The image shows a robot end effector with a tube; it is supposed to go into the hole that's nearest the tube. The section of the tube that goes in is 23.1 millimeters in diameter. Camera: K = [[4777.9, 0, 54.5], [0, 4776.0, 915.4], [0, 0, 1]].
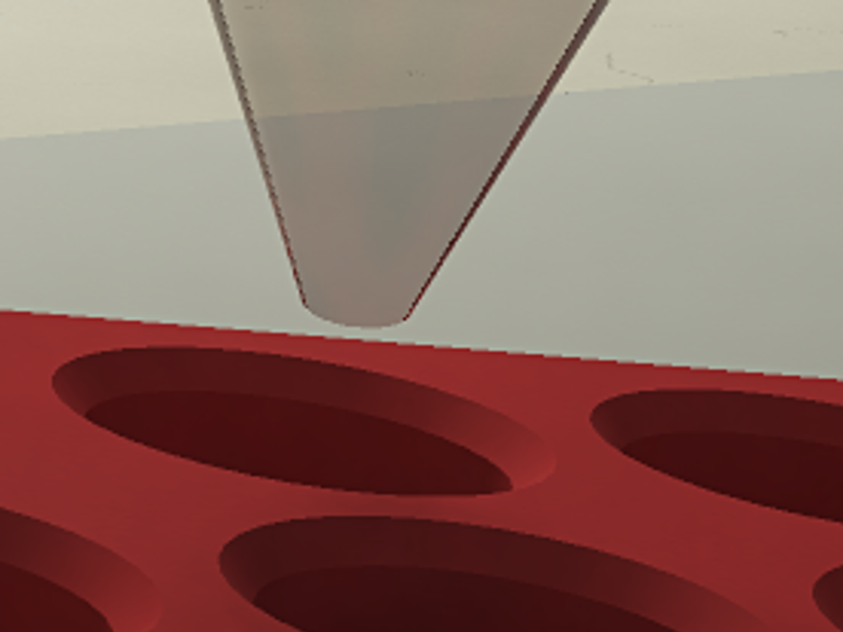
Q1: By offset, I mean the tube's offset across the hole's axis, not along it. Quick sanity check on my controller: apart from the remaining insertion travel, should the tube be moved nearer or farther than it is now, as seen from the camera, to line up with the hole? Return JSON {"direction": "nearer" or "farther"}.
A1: {"direction": "farther"}
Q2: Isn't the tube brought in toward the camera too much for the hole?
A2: Yes
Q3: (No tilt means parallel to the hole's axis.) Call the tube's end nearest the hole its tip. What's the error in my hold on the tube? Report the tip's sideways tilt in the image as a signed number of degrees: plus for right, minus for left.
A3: 2.3°
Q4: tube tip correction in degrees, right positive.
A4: -2.3
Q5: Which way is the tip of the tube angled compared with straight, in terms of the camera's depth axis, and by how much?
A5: Away from the camera, 10.5°
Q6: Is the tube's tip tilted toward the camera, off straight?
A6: No.
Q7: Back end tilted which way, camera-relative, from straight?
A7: Toward the camera.
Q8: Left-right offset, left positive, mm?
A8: -2 mm
